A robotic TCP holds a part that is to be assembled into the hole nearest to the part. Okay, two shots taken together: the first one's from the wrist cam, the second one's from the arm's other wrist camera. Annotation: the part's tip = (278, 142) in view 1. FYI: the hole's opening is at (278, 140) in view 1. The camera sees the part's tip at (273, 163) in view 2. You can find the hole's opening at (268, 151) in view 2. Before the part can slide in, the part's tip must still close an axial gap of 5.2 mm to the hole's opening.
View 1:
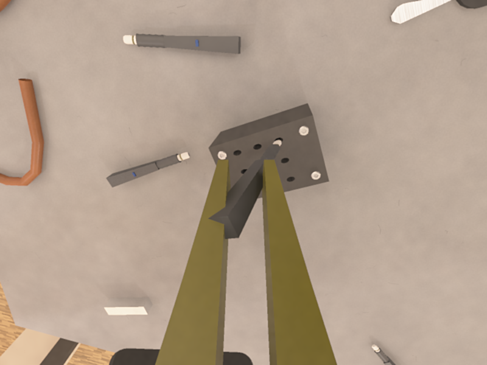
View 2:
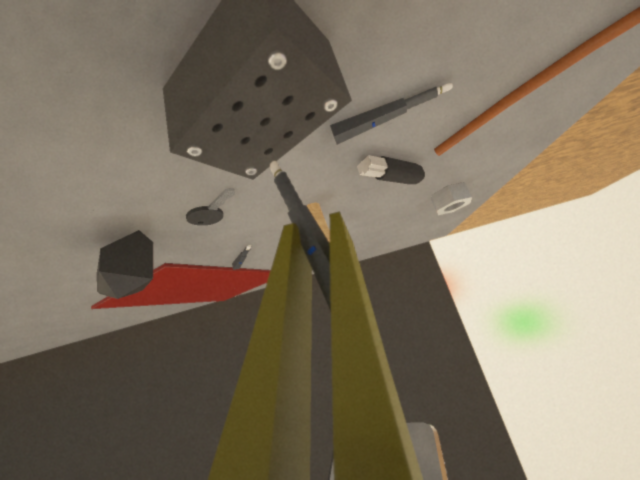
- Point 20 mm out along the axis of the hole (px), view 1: (277, 156)
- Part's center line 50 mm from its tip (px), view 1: (236, 205)
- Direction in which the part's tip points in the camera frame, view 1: [0.35, -0.50, 0.79]
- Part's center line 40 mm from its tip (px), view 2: (318, 250)
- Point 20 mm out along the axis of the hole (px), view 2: (279, 197)
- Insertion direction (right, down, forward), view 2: [-0.26, -0.92, 0.30]
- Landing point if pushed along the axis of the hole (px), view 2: (270, 152)
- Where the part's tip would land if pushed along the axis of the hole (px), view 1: (278, 138)

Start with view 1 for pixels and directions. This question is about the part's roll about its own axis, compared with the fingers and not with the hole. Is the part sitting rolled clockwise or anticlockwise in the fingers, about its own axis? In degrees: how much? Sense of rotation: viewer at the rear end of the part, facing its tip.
Hard to tell from this view: somewhere between 7 degrees anticlockwise and 37 degrees anticlockwise. I'd look again from closer, or from another side.

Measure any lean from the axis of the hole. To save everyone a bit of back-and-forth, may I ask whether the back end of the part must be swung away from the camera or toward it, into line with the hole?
Toward

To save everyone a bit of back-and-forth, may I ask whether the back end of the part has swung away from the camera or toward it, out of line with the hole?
Away

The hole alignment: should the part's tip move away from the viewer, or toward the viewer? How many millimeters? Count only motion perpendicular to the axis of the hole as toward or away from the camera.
Away, 1 mm

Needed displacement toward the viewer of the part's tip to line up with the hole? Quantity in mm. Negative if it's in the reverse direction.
-1

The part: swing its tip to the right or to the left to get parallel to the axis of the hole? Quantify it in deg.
Left, 13 degrees

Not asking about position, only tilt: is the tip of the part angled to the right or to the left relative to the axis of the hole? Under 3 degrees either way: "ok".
Right

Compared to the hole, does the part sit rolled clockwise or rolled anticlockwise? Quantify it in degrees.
Can't tell exactly from this view: probably between 10 degrees clockwise and 19 degrees anticlockwise. I'd look again from closer, or from another side.
